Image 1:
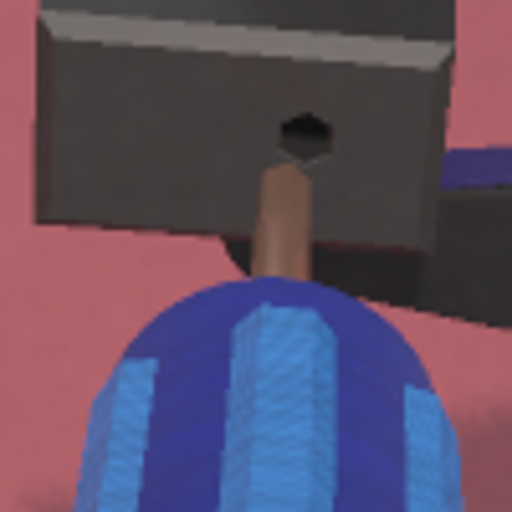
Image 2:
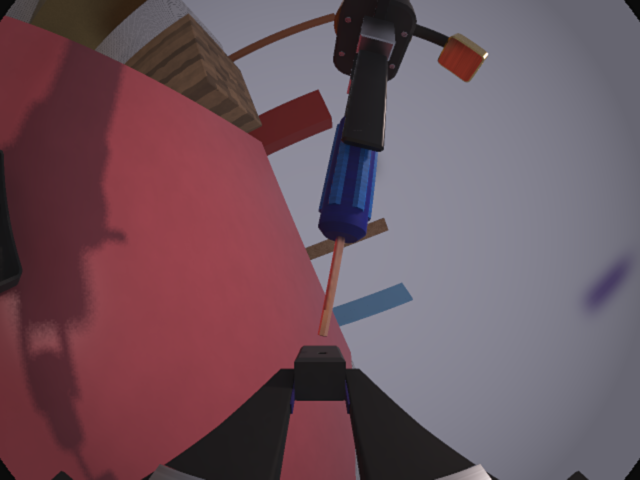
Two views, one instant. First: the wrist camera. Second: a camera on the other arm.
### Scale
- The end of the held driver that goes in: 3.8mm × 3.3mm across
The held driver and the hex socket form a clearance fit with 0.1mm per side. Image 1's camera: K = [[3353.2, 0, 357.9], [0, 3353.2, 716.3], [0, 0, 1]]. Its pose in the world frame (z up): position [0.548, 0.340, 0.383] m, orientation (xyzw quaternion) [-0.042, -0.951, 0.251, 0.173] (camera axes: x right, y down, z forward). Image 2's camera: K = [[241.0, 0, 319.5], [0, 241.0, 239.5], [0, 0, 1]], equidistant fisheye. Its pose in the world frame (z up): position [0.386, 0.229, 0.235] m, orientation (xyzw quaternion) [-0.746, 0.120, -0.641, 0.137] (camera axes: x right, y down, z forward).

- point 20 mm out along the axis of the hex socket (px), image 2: (322, 301)
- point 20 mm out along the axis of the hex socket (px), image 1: (298, 293)
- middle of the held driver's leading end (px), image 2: (322, 335)

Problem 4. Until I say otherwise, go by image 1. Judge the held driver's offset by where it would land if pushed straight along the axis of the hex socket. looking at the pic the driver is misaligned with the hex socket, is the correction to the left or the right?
to the right
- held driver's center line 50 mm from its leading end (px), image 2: (344, 214)
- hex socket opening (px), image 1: (305, 140)
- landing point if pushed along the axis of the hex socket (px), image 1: (287, 138)

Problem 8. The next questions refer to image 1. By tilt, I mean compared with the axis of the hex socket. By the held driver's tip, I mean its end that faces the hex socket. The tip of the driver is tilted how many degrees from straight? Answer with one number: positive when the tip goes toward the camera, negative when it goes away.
-11°

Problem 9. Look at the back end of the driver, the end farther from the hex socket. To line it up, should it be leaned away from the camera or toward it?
Away

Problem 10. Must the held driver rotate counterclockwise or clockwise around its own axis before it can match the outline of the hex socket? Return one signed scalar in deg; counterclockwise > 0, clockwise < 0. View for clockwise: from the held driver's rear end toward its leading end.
9

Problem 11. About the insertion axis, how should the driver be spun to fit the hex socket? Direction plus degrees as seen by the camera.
CCW 9°
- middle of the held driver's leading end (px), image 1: (284, 186)
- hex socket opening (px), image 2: (322, 353)
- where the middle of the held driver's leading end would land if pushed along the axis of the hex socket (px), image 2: (322, 352)
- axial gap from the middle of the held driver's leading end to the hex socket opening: 0.007 m
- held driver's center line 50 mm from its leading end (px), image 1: (267, 493)
